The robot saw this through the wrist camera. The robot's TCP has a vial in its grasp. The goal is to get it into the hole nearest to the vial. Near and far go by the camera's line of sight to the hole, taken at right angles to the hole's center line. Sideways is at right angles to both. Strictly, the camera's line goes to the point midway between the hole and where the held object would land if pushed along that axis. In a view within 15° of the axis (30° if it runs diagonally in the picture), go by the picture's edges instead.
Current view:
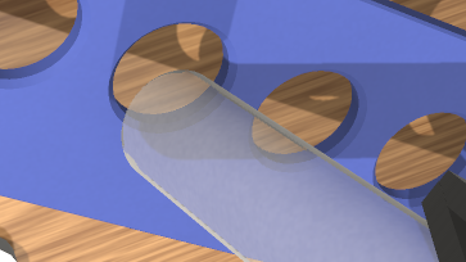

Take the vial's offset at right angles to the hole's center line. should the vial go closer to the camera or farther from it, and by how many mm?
closer to the camera, 3.1 mm

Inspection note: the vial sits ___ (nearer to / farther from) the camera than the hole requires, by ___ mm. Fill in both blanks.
Farther from, 3.1 mm

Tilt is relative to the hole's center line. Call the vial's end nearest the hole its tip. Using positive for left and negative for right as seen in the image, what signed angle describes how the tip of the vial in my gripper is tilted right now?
15°

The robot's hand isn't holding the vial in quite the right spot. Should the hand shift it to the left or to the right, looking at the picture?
It should shift it to the right.

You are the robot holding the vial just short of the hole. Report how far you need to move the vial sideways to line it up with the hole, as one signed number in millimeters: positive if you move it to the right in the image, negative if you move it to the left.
+3.0 mm

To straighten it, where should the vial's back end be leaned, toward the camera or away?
It should be leaned away from the camera.

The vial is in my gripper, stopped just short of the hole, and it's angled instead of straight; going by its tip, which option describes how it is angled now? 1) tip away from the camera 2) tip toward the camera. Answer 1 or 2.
1
